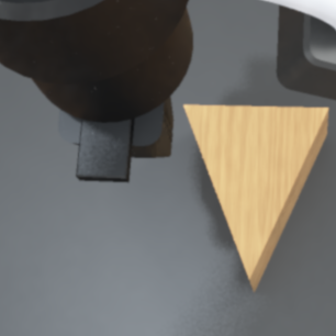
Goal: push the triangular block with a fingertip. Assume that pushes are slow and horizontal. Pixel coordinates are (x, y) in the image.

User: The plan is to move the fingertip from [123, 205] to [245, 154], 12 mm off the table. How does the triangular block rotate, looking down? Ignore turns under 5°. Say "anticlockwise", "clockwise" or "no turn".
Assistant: clockwise

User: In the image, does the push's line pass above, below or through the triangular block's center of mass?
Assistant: Above it

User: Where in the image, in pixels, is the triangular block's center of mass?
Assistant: [256, 174]
